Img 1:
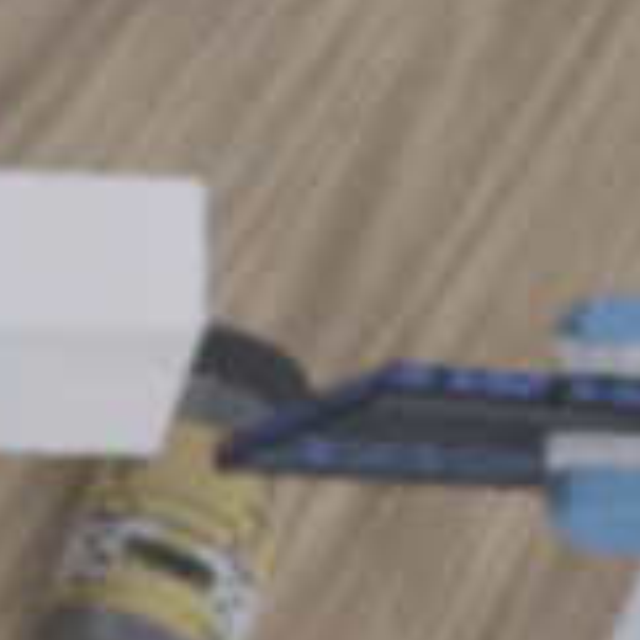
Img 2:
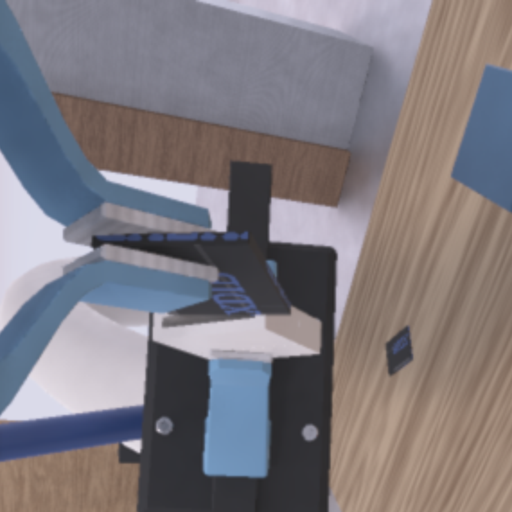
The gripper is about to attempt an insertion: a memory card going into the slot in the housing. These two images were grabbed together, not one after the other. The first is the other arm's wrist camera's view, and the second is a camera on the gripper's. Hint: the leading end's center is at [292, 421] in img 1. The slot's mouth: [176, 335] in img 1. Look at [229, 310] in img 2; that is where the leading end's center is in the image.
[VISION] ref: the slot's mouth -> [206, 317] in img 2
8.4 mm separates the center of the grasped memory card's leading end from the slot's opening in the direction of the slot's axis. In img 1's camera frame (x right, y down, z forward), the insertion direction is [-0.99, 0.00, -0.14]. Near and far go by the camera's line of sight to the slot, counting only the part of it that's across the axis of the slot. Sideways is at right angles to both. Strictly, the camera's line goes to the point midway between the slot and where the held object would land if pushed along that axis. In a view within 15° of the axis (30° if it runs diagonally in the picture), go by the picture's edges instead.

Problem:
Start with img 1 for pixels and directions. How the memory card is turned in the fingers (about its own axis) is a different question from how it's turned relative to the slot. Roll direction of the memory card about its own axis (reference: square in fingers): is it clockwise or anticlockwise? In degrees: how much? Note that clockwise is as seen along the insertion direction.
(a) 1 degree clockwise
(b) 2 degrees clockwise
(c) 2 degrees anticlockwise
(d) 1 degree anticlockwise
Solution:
b

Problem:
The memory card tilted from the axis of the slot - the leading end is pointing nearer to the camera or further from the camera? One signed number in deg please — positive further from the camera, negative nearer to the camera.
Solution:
-19

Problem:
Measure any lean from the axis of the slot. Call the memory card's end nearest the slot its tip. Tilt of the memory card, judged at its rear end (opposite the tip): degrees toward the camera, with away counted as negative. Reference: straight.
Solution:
-19°

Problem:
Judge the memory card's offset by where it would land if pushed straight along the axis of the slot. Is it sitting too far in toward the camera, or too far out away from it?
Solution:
Too far out away from it

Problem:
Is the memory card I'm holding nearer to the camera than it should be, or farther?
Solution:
It's farther than it should be.

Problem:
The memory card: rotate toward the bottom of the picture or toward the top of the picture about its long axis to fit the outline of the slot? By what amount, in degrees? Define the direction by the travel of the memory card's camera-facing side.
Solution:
0 degrees

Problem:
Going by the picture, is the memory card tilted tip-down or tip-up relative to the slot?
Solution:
tip-up
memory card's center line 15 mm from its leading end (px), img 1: [489, 436]
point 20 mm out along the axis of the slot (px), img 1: [518, 348]
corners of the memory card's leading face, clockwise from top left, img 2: [170, 304], [291, 304], [290, 315], [169, 315]
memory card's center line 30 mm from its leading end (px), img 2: [173, 244]
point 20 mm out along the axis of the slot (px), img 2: [140, 289]
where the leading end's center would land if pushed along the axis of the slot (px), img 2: [253, 321]
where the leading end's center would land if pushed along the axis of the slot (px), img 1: [160, 417]

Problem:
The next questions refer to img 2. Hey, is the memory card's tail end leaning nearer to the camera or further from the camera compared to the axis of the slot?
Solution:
nearer

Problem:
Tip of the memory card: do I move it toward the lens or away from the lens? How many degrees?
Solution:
Toward the lens, 17°
